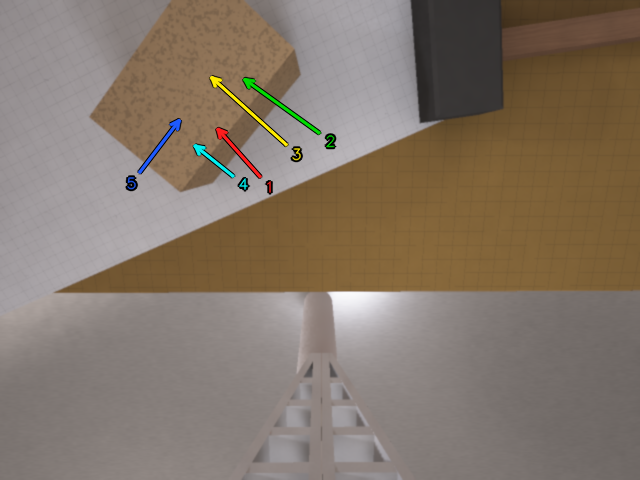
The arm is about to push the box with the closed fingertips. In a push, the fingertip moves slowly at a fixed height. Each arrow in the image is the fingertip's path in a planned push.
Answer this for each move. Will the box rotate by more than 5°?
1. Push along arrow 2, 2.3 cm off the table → Yes.
